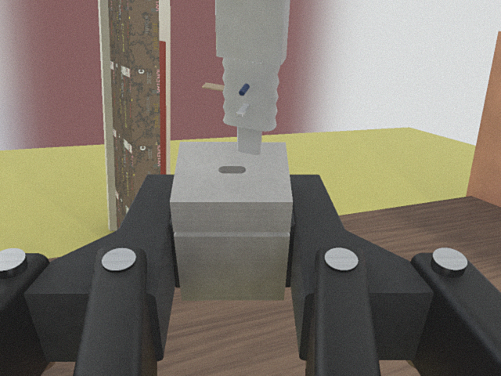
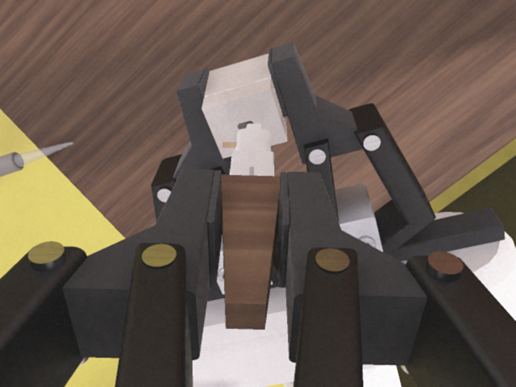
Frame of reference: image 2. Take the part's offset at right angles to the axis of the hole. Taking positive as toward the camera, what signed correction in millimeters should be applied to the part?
-1.6 mm
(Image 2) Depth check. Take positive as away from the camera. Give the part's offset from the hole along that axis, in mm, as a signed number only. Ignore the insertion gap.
-1.6
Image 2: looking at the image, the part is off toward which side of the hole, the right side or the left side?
the right side
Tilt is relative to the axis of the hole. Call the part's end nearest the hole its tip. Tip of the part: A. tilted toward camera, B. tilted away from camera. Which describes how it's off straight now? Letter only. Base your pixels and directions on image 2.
B
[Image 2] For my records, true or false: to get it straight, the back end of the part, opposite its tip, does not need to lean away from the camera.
False
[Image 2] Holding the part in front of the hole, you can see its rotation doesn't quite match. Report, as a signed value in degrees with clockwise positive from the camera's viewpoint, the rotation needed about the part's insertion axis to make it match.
-19 degrees
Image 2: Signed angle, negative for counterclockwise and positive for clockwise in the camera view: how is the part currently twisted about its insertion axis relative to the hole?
19°
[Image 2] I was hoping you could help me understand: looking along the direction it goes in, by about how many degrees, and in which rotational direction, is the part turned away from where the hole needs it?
19° clockwise
